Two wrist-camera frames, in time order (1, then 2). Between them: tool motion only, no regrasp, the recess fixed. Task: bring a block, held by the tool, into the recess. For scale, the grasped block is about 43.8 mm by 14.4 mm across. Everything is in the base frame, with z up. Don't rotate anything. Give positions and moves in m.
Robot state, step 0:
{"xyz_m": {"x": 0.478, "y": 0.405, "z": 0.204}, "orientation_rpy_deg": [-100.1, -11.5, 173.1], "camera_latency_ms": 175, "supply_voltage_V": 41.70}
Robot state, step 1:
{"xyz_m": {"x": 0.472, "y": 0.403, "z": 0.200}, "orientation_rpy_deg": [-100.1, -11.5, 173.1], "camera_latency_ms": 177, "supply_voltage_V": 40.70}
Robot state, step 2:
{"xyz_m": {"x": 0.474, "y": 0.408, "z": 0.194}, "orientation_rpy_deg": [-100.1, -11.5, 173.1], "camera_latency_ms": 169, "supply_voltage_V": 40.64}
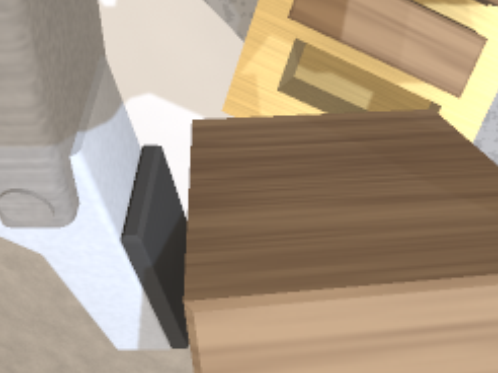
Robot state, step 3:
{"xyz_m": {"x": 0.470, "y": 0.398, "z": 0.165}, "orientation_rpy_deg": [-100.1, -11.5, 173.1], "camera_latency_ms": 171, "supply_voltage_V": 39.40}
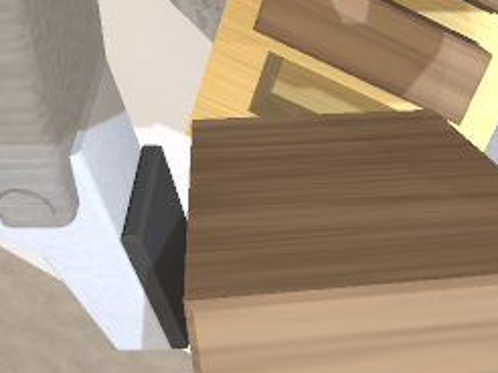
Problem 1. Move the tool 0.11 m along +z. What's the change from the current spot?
{"x": 0.000, "y": 0.000, "z": 0.110}
